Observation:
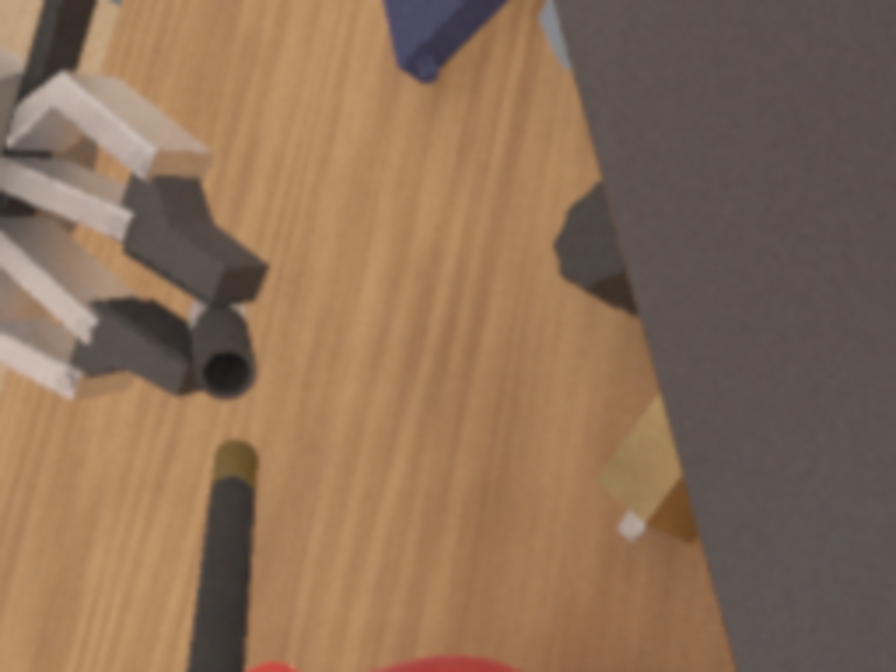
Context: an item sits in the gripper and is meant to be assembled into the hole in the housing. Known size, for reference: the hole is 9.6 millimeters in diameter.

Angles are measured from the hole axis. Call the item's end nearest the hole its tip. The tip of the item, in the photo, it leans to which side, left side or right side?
right
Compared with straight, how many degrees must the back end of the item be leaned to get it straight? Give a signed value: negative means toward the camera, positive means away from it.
-2°
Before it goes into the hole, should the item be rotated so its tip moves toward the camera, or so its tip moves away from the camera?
It should be rotated so its tip moves away from the camera.
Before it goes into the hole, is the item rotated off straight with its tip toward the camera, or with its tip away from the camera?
It's rotated with its tip toward the camera.
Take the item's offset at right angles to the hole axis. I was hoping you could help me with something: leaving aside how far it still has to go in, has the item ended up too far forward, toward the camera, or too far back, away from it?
back
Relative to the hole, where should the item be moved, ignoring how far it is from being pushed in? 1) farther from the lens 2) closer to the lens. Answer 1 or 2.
2
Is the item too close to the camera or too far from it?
Too far
